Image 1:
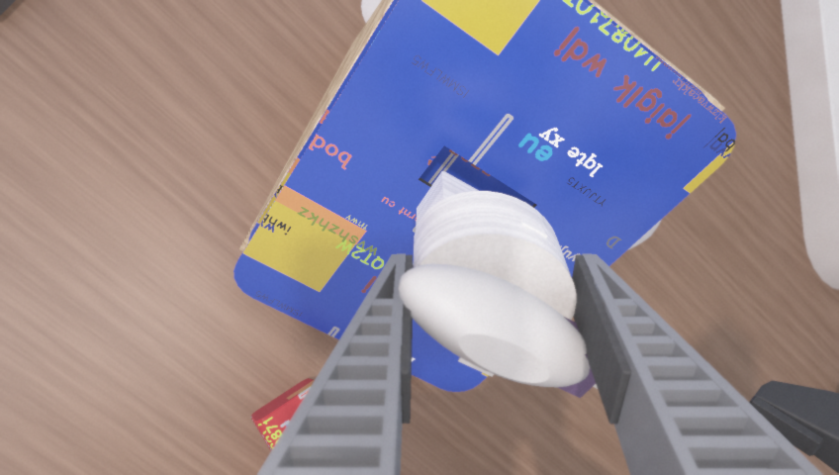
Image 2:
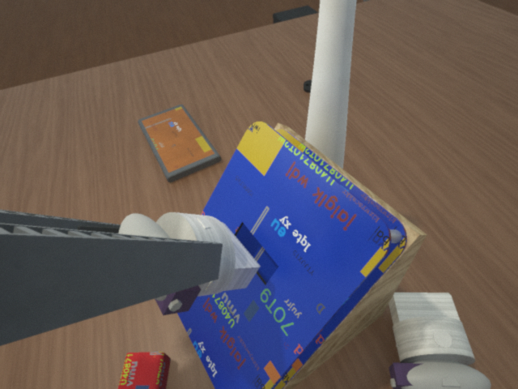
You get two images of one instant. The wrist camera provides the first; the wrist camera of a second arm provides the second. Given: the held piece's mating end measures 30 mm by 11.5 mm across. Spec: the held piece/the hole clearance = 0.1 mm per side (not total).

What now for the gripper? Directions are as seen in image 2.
Tilt the held piece's tail end 2.2° toward the bottom of the picture, pivoting on its tip. Roll it 2.9° clockwise, as seen from its tail end. Then guide it straight in.
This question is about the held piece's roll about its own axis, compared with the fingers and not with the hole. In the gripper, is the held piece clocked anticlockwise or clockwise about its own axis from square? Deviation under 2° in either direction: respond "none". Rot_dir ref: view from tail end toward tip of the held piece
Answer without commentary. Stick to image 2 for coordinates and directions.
clockwise
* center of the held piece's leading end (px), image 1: (480, 215)
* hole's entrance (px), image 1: (478, 192)
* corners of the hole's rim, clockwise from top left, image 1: (444, 145), (537, 204), (509, 234), (418, 179)
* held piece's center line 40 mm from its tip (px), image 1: (498, 321)
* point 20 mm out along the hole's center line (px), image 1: (483, 235)
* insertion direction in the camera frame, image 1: [0.03, -0.57, 0.82]
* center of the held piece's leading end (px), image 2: (235, 253)
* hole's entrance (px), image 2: (253, 252)
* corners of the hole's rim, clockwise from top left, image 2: (242, 221), (278, 266), (265, 285), (231, 239)
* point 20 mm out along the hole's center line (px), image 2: (220, 254)
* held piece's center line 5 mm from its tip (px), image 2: (227, 253)
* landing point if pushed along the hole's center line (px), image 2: (253, 252)
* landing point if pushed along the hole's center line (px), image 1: (478, 192)
